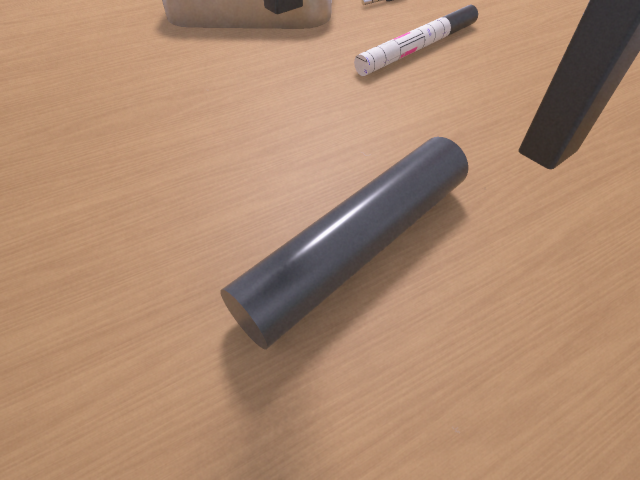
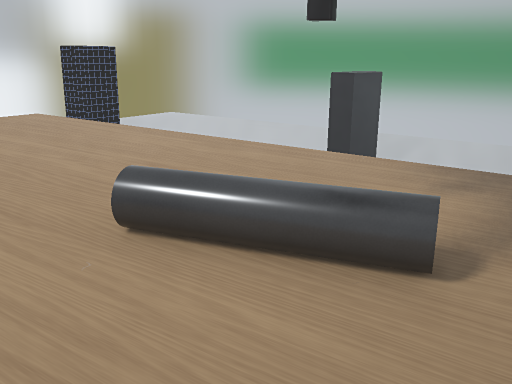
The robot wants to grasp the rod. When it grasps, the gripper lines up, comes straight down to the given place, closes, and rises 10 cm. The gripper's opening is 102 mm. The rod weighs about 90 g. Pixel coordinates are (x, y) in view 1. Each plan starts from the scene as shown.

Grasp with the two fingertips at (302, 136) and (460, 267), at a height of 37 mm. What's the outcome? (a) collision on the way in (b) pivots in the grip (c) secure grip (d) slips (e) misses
e

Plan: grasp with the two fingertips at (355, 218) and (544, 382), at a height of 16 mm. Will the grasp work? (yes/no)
no

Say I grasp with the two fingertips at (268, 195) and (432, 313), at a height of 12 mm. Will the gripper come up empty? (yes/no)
no

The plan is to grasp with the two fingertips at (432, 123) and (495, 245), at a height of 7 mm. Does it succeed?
No

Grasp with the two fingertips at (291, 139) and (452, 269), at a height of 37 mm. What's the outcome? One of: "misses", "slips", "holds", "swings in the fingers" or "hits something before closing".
misses
